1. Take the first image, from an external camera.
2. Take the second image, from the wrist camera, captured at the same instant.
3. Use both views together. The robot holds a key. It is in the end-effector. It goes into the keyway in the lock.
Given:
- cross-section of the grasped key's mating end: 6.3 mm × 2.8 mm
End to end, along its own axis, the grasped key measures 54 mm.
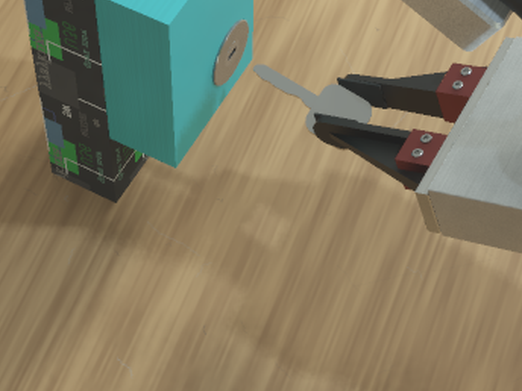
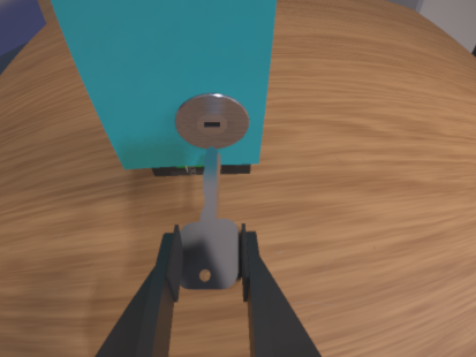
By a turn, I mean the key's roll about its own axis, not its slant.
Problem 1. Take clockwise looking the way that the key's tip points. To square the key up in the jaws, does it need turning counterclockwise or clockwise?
clockwise
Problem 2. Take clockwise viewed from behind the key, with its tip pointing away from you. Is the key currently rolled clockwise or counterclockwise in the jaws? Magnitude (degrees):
counterclockwise, 24°
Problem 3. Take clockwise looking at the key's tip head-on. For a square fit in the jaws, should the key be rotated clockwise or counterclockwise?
counterclockwise
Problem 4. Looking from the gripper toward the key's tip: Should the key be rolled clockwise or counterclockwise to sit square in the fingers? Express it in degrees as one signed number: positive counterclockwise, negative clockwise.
-24
